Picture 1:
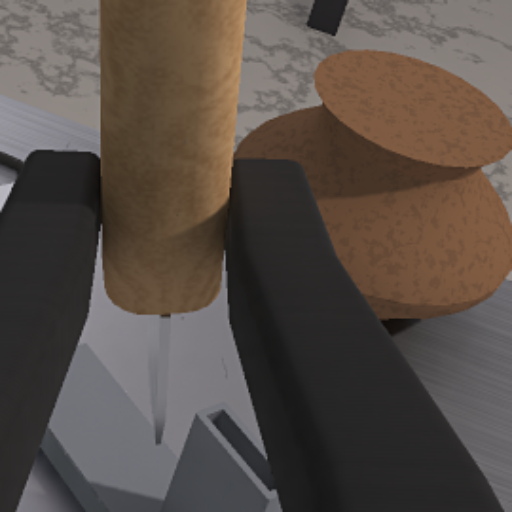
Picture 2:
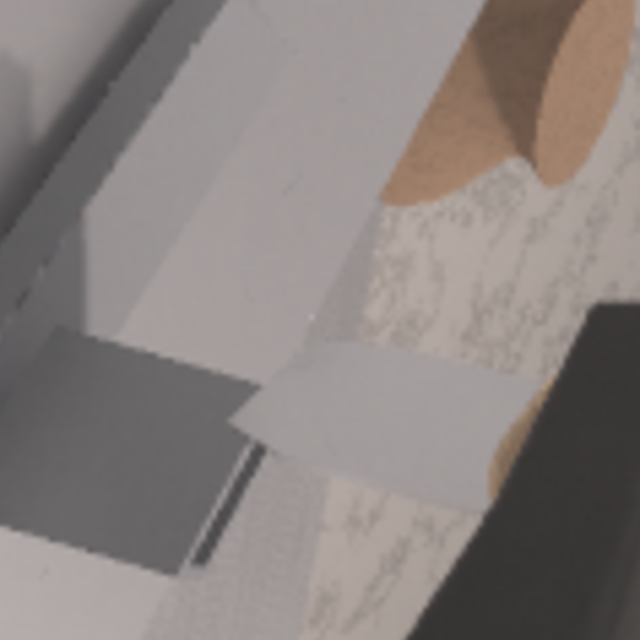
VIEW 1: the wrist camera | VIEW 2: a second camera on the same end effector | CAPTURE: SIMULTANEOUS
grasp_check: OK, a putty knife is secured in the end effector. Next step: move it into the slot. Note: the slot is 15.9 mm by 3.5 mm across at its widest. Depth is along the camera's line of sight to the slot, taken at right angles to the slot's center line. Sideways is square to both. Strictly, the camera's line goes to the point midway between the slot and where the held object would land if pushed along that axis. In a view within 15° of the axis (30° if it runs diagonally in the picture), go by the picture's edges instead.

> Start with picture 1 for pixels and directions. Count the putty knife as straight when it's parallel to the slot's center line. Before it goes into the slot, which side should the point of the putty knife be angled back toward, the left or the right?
It should be angled back toward the left.
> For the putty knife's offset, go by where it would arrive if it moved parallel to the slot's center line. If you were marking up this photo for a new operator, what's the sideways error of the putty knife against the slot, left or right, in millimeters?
Left, 14 mm
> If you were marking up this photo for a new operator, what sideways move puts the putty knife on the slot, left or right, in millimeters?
Right, 14 mm
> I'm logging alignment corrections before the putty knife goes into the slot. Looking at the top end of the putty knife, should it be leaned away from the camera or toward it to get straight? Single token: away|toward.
away
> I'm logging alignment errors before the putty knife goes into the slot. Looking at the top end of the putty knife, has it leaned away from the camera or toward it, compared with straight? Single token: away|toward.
toward
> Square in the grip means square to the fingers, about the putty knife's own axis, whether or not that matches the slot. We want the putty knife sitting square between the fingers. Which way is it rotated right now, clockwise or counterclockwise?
Right now it's rotated counterclockwise, by 7°.
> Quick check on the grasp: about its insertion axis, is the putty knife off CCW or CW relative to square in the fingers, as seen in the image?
CCW
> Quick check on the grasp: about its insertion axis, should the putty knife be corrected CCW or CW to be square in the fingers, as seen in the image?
CW
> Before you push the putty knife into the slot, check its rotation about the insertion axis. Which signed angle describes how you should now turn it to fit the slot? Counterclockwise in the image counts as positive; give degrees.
+29°
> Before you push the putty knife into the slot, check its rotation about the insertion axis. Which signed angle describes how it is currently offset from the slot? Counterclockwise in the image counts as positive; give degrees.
-29°
